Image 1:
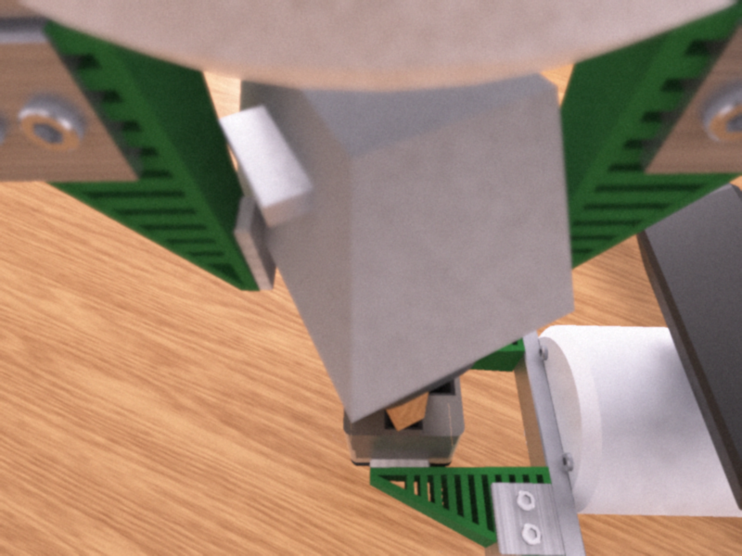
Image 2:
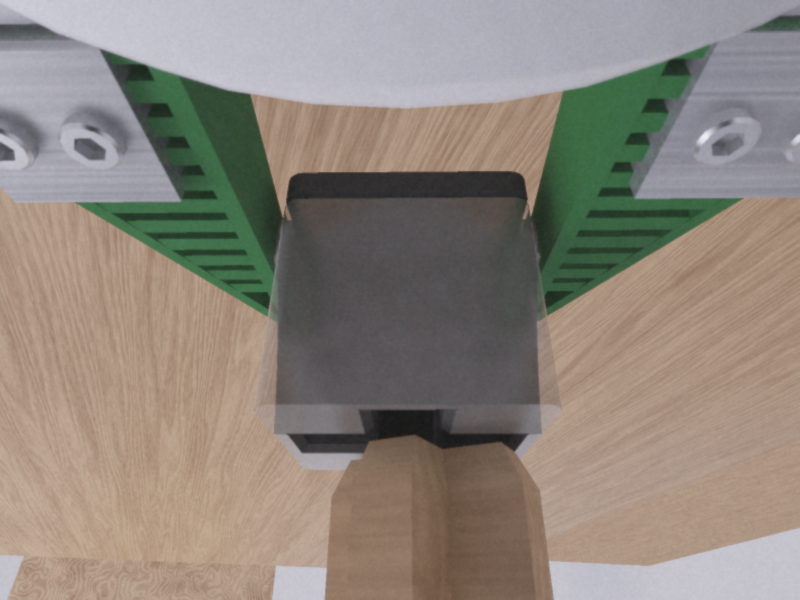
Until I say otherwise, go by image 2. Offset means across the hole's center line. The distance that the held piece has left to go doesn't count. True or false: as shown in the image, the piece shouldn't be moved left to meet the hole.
False

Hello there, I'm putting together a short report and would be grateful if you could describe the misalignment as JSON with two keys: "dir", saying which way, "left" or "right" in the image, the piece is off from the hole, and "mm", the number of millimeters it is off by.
{"dir": "right", "mm": 3}

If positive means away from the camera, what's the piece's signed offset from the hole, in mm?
+4 mm

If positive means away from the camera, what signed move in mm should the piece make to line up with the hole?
-4 mm

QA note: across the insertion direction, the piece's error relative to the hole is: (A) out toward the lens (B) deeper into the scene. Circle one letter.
B
